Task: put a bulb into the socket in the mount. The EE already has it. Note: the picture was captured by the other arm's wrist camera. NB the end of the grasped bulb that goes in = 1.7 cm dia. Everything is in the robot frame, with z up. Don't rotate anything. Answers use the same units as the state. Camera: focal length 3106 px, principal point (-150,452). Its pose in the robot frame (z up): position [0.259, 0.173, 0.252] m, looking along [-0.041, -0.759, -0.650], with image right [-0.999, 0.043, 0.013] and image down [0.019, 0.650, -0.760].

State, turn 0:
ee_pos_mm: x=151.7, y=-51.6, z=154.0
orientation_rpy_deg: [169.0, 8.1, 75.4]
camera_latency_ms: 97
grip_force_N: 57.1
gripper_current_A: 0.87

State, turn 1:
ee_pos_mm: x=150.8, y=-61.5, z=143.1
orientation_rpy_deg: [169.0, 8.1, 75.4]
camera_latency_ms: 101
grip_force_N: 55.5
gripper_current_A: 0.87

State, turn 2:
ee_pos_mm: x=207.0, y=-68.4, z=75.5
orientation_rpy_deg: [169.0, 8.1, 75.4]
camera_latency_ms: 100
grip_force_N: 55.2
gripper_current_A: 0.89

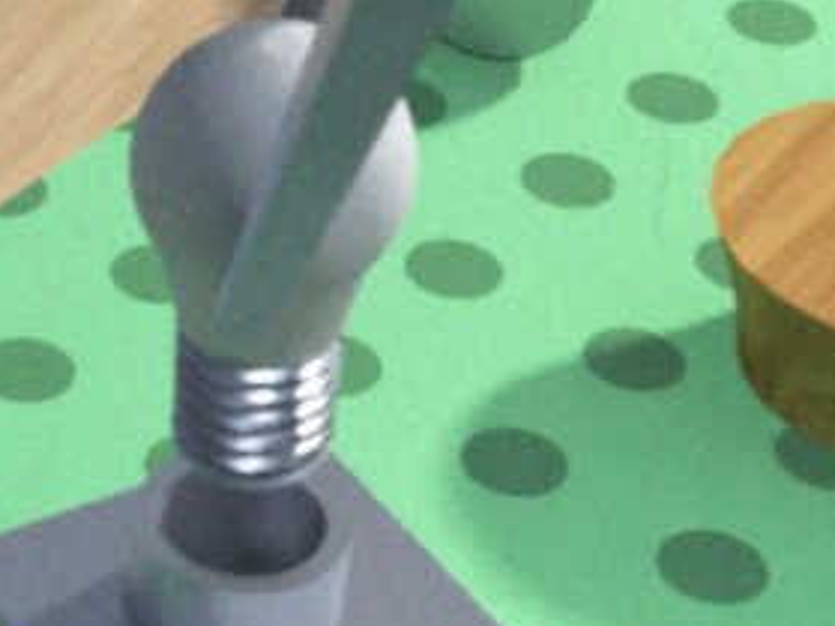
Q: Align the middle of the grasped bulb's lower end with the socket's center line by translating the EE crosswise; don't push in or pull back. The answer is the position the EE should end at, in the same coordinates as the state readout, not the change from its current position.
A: x=207.0, y=-68.2, z=75.5

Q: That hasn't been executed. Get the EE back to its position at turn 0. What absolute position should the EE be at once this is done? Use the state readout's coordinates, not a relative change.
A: x=151.7, y=-51.6, z=154.0
